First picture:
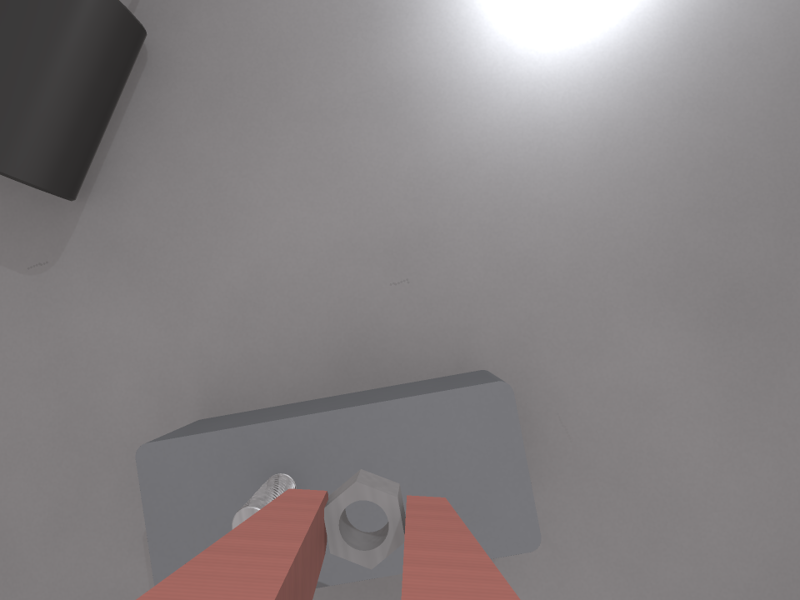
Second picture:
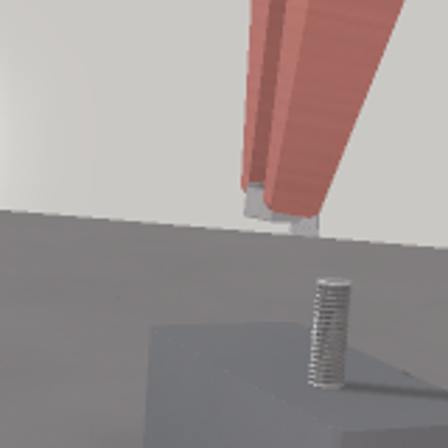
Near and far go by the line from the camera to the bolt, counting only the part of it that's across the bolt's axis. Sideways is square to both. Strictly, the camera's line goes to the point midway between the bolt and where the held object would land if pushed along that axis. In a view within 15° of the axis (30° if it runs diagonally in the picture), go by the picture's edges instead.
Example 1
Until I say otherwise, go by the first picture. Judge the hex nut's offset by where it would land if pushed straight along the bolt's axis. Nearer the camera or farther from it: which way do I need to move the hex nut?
Farther from it.
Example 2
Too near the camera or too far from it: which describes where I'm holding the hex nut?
Too near the camera.
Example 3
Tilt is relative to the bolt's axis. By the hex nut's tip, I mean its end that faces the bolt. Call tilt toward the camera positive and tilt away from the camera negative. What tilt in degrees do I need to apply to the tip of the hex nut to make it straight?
-2.7°
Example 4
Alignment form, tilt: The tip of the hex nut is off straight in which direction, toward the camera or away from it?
The tip is off straight by 2.7° toward the camera.
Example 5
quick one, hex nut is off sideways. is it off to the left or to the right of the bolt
to the right
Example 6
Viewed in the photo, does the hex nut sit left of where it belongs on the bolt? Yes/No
No
